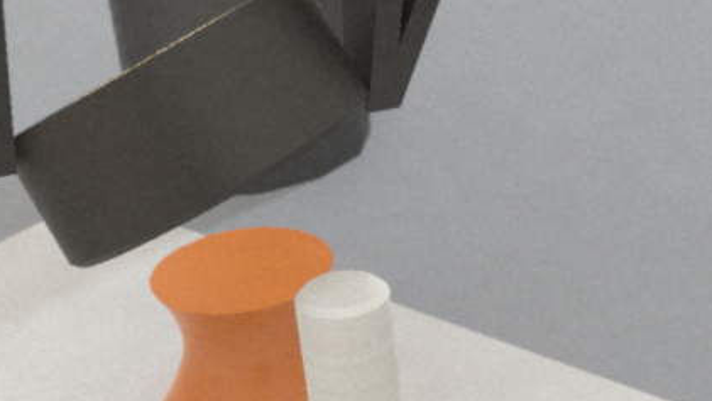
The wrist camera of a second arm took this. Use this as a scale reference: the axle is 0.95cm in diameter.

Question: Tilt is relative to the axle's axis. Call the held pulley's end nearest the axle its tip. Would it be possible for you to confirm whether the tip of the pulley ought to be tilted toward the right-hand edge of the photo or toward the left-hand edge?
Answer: It ought to be tilted toward the left-hand edge.
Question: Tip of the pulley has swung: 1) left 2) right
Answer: 2
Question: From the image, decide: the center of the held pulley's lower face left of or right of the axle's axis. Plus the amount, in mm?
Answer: Left, 10.3 mm
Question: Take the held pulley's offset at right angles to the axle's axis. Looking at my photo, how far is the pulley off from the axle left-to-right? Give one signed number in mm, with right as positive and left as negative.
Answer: -10.3 mm
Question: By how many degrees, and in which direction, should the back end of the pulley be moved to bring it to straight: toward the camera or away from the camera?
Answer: 17°, toward the camera
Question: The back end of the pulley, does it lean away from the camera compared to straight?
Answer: Yes
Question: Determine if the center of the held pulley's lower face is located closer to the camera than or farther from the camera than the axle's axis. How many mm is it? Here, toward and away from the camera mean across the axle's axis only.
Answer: Farther, 8.3 mm
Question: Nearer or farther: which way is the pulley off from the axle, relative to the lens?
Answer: Farther
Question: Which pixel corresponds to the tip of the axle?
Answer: (340, 288)
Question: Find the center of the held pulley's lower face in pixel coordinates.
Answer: (221, 184)
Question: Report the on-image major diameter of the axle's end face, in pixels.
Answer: 80 px
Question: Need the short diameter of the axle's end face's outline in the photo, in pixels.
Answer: 37 px
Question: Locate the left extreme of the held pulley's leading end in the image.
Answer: (74, 268)
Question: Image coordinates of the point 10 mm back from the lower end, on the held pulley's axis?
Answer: (172, 98)
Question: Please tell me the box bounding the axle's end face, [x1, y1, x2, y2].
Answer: [301, 270, 380, 308]
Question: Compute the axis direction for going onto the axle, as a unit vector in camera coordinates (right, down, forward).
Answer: [0.14, 0.87, 0.48]
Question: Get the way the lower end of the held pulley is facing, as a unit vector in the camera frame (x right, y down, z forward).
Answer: [0.49, 0.85, 0.17]
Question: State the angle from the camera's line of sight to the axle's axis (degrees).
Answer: 62 deg
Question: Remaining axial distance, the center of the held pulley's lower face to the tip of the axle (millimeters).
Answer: 9.4 mm
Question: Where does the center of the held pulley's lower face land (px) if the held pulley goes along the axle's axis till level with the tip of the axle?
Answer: (234, 267)
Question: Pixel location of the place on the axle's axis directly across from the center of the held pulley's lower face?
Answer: (329, 203)
